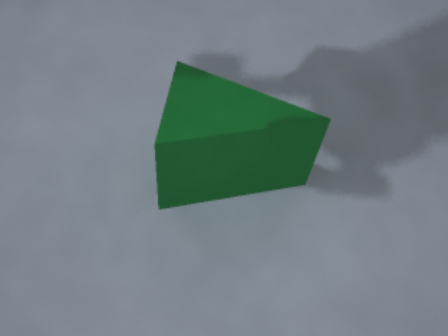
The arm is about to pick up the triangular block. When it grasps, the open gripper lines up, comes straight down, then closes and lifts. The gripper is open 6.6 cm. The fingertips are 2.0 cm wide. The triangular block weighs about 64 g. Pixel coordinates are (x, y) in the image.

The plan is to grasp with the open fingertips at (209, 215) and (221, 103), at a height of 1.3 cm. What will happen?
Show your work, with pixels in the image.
Way in: clear.
The fingers overlap it by 3.1 cm from their tips.
Width at the pads: 3.8 cm
Once gripped, the pads press on it about 20° from head-on.
Weight: about 64 g
Center of mass: (216, 142), 0.0 cm horizontally from the middle of where it's gripped
The pads can hold that.
Answer: It's held firmly, and lifts cleanly.
